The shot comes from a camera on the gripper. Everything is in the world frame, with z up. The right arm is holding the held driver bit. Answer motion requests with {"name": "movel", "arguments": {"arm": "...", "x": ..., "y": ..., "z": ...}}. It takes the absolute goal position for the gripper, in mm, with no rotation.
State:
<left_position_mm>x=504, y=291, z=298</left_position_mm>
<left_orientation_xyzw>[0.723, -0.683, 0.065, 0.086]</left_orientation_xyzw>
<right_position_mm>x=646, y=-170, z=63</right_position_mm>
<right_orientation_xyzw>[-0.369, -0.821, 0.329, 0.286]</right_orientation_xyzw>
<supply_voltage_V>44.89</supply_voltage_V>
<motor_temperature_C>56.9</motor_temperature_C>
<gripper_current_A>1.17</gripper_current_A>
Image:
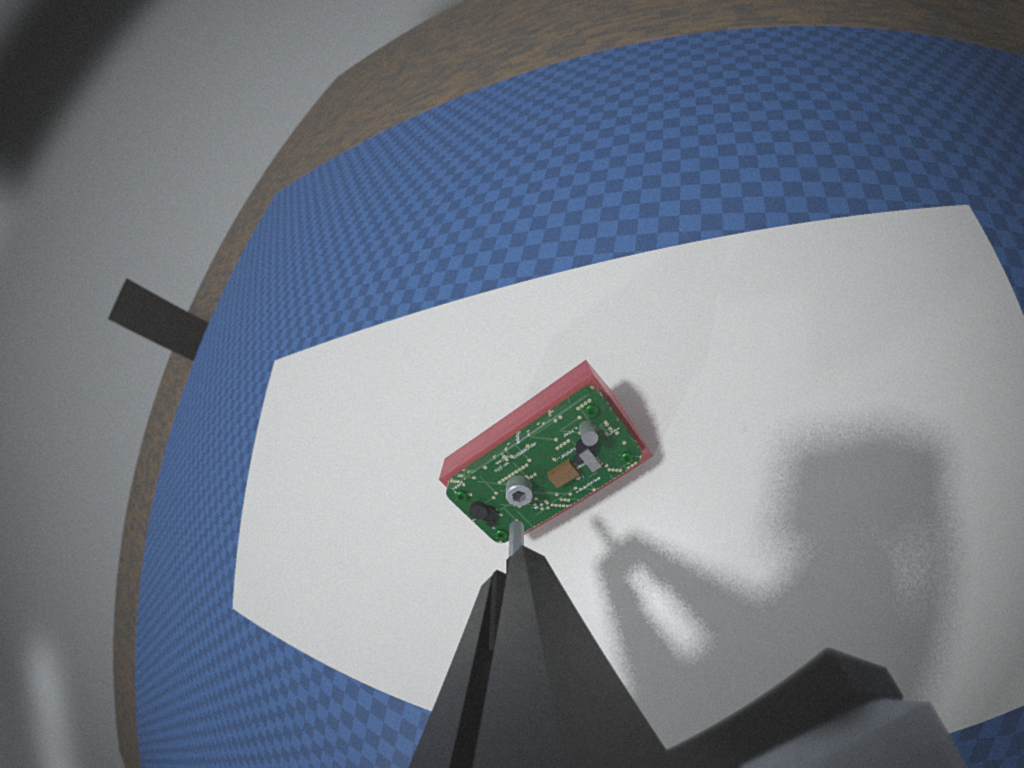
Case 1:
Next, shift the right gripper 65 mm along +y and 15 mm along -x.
{"name": "movel", "arguments": {"arm": "right", "x": 631, "y": -105, "z": 63}}
